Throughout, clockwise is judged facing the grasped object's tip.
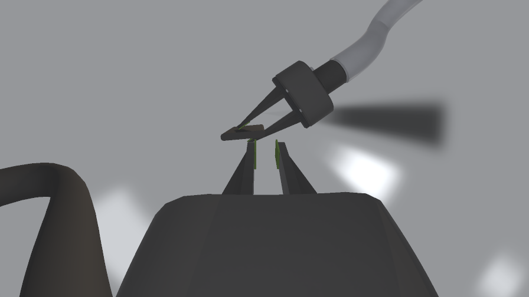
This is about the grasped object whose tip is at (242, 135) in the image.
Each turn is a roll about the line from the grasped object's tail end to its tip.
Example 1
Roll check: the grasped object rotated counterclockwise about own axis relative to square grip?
No
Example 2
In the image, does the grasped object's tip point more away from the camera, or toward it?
Toward
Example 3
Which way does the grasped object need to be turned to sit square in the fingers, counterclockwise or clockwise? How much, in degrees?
Counterclockwise, 30°
